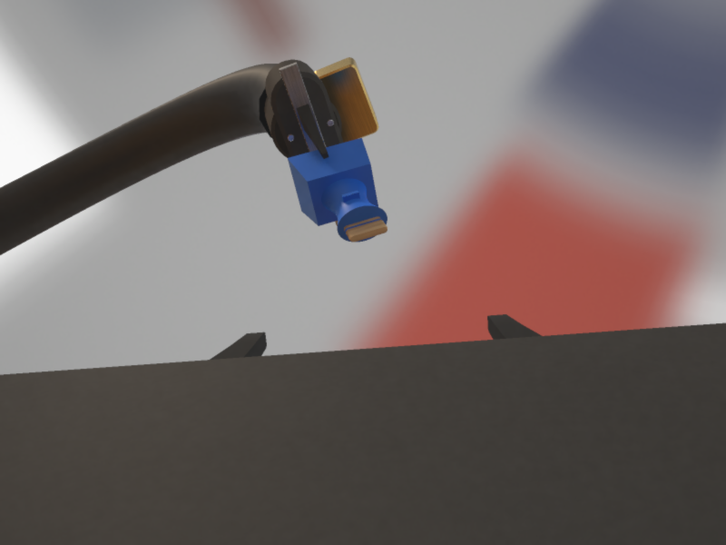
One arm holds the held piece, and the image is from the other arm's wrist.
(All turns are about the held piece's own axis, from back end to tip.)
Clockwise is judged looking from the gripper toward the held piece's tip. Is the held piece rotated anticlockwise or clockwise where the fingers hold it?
anticlockwise
